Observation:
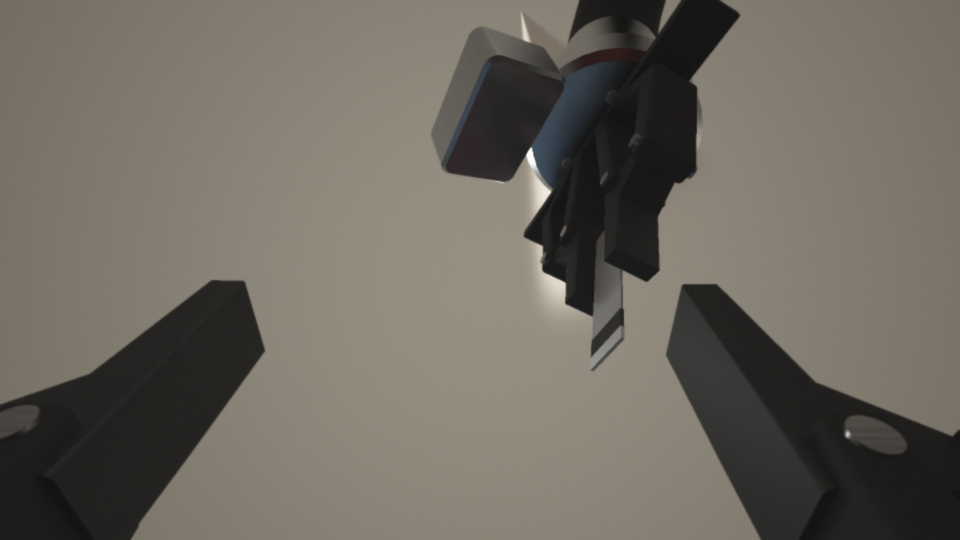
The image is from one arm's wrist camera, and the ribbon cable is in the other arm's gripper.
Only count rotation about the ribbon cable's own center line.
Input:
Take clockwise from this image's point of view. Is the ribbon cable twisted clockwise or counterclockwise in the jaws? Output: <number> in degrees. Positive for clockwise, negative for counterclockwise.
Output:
-5
